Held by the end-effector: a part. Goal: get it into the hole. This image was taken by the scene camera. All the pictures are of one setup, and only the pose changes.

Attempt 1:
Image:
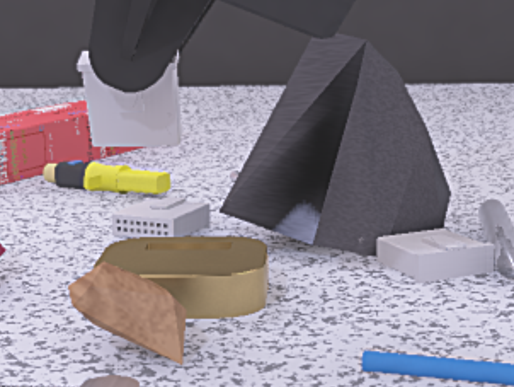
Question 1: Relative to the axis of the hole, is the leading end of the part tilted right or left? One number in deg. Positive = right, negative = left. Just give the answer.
3

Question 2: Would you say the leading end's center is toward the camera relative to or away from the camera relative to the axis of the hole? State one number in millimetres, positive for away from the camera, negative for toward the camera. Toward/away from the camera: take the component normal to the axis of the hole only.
-2

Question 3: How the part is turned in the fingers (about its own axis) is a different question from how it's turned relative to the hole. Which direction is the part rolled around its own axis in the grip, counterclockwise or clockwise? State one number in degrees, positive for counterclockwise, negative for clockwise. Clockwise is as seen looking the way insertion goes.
0

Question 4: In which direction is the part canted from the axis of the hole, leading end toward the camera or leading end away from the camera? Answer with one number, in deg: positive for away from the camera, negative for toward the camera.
20
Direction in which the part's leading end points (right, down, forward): [0.05, 0.83, 0.56]

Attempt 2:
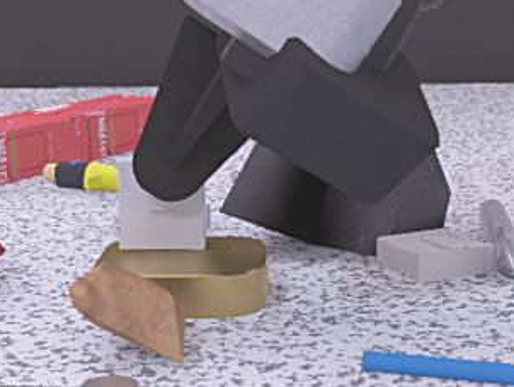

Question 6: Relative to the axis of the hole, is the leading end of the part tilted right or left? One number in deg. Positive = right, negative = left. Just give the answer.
-2

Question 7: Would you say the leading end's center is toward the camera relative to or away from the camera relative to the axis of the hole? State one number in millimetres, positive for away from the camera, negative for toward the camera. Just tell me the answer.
-2

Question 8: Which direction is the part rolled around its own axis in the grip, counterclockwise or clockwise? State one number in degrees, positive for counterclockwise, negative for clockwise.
0

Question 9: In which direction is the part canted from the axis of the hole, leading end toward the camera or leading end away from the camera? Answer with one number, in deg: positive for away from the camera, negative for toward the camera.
0
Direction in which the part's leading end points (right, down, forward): [-0.01, 0.97, 0.24]

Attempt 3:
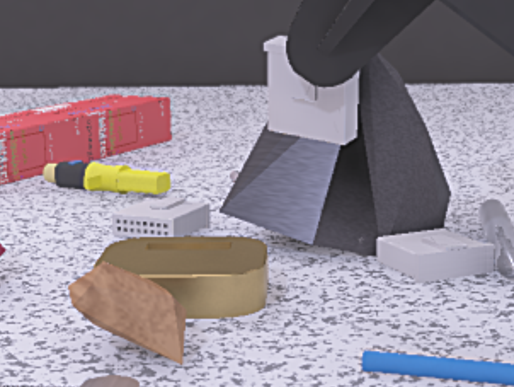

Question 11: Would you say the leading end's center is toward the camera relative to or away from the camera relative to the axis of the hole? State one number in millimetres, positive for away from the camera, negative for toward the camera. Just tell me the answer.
-2

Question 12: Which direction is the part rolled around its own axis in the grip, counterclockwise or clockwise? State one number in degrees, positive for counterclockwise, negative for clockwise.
-29

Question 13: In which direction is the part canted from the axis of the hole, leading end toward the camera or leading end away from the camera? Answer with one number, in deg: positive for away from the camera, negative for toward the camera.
11
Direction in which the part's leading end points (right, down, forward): [0.02, 0.90, 0.43]

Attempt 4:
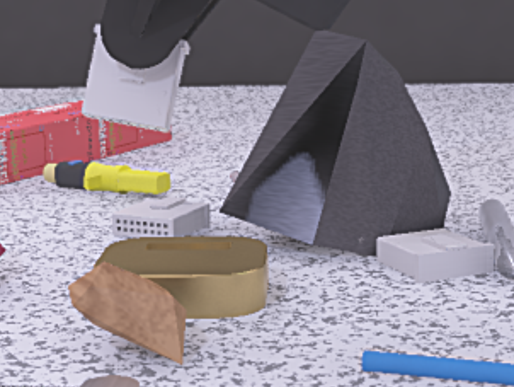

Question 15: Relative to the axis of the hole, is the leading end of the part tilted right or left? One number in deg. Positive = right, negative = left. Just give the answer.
-14

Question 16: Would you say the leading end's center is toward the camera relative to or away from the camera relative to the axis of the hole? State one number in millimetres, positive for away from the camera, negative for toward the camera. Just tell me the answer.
3

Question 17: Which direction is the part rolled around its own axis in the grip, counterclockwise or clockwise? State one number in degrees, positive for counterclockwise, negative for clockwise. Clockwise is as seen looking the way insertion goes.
-1

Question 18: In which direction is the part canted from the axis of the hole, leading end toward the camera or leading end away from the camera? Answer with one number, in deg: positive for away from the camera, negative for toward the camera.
-15
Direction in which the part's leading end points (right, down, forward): [-0.20, 0.98, -0.02]

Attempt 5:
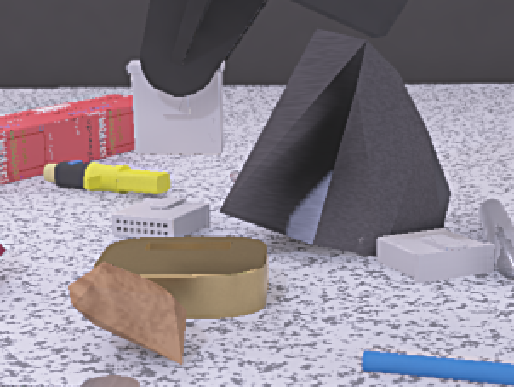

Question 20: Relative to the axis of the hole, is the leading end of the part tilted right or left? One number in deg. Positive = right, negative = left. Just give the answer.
1

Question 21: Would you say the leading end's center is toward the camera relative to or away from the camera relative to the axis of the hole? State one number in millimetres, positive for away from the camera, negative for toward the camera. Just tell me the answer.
2

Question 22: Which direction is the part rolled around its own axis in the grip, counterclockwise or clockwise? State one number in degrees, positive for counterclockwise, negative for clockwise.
-2

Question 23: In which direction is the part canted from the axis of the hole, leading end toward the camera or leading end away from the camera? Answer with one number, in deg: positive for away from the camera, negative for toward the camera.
5
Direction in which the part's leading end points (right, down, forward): [0.03, 0.94, 0.33]

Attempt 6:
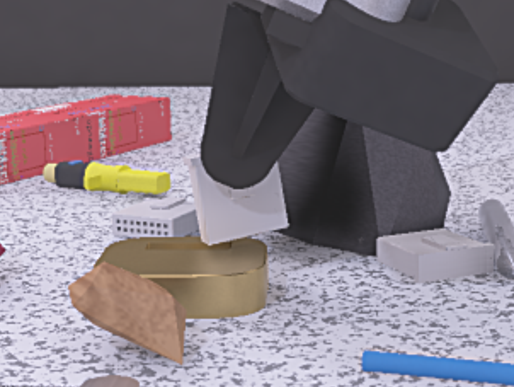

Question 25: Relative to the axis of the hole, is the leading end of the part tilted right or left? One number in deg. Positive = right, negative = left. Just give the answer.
9

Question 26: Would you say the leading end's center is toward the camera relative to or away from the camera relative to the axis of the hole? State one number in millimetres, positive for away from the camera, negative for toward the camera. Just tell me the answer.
0

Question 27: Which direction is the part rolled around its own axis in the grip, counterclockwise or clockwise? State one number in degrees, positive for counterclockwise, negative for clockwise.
22

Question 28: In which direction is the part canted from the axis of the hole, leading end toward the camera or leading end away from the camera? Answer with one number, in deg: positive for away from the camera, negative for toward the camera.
-3
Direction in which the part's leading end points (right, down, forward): [0.17, 0.96, 0.20]
